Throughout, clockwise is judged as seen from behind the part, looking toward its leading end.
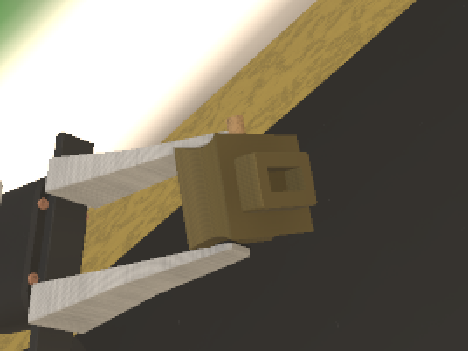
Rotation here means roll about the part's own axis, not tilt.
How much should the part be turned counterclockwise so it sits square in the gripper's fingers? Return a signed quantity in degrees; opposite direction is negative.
18
